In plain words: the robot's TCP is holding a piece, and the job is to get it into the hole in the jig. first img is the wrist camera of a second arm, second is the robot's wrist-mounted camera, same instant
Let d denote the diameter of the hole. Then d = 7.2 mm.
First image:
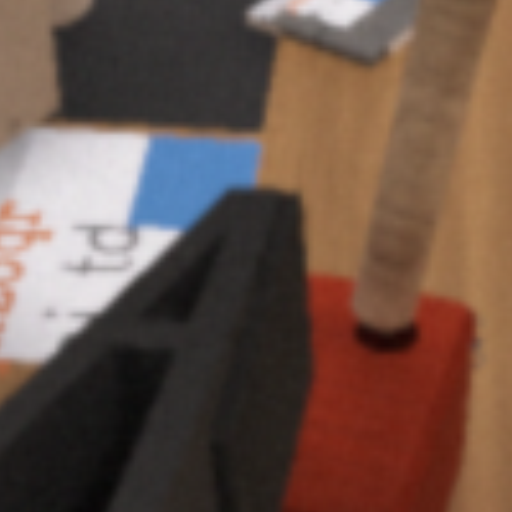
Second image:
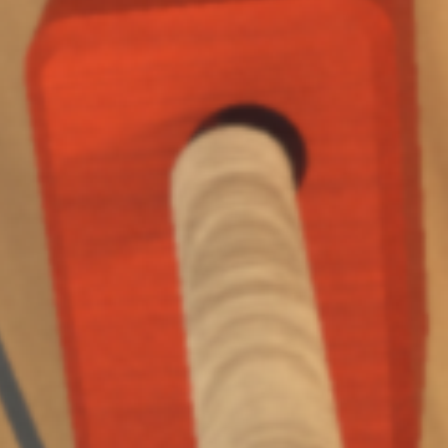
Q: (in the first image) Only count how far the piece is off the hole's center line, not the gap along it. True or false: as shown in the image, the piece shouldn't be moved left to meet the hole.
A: True

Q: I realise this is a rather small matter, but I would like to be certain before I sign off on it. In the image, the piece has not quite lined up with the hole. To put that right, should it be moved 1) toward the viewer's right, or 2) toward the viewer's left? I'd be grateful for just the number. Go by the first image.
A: 1

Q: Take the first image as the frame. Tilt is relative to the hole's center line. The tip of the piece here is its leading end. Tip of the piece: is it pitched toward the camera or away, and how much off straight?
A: Away, 4.0°

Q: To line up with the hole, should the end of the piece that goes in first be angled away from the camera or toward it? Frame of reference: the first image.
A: toward

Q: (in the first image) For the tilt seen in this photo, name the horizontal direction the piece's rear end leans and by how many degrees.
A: Right, 8.0°

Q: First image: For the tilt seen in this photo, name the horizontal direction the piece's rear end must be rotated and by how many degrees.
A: Left, 8.0°
